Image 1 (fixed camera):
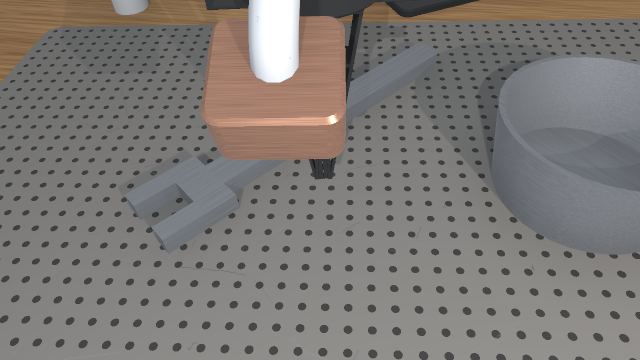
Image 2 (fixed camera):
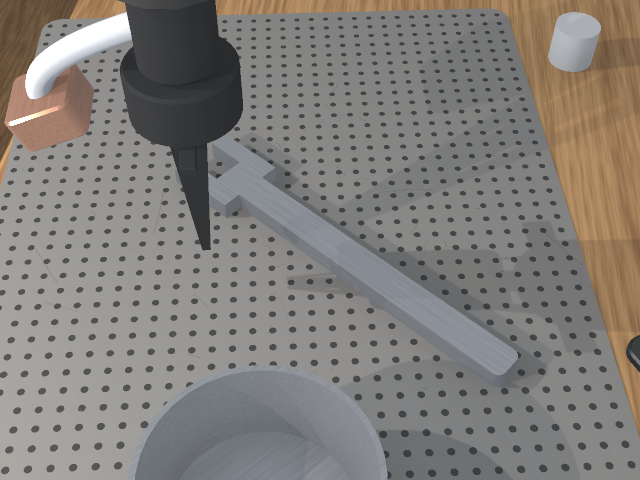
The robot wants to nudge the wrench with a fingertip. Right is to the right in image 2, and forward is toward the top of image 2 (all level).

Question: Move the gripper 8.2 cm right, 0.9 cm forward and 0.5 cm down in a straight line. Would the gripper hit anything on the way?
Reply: No
